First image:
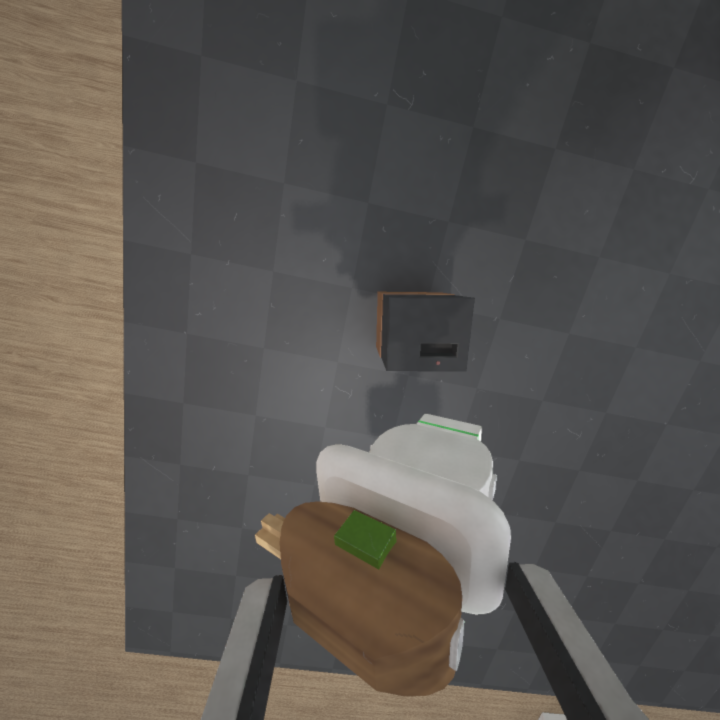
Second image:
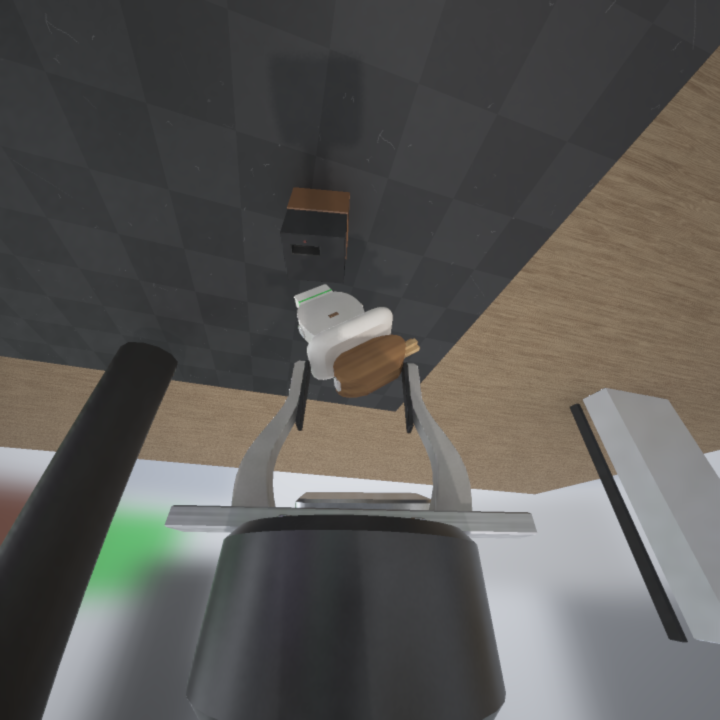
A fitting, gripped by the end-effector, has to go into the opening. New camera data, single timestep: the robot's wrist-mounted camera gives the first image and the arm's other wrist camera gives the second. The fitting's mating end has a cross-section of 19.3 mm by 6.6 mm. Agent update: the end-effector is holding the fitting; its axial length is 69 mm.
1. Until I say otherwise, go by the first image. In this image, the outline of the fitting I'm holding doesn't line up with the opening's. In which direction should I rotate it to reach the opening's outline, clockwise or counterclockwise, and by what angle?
Clockwise, 3°.
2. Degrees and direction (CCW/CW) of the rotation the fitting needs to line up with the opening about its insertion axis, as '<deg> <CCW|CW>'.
3 CW
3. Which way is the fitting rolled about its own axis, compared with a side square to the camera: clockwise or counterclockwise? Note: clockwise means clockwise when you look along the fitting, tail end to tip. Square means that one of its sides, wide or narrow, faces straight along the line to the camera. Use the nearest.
Counterclockwise
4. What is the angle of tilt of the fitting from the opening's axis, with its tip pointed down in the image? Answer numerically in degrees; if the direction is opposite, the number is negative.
-5
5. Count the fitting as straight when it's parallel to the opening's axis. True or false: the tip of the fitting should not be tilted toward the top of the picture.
True
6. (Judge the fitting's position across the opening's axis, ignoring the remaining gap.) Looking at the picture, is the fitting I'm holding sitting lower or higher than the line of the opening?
lower
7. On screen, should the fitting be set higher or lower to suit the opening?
higher
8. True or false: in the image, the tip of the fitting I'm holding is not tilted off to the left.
True
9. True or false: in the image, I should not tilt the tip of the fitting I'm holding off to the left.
False
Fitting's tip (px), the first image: [451, 427]
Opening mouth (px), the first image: [438, 350]
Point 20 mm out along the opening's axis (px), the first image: [451, 360]
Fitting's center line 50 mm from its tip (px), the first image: [384, 543]
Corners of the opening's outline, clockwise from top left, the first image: [421, 343], [458, 344], [456, 356], [420, 356]
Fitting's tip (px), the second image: [310, 294]
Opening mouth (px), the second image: [305, 250]
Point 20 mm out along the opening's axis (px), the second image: [301, 268]
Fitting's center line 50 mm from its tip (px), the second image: [359, 353]
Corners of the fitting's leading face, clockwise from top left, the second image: [294, 295], [324, 284], [325, 293], [296, 304]
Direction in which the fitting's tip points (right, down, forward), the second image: [-0.54, -0.66, 0.52]
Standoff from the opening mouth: 0.0589 m
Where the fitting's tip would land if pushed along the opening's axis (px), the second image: [321, 233]
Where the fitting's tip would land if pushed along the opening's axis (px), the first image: [415, 374]
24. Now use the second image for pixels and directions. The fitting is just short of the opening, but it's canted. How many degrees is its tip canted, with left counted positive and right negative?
+31°
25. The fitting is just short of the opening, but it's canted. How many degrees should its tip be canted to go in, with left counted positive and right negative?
-31°
